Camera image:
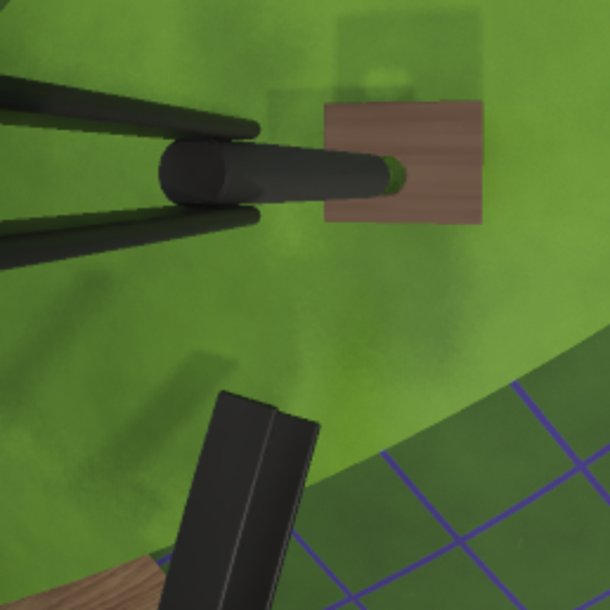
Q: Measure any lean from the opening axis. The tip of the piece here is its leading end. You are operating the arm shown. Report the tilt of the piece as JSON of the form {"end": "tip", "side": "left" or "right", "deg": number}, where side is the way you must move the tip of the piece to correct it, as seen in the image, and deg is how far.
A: {"end": "tip", "side": "left", "deg": 9}
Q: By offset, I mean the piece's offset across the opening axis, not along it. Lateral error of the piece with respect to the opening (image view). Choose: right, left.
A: Right
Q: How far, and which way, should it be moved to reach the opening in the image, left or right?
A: 1.3 mm left
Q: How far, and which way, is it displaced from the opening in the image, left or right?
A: 1.3 mm right
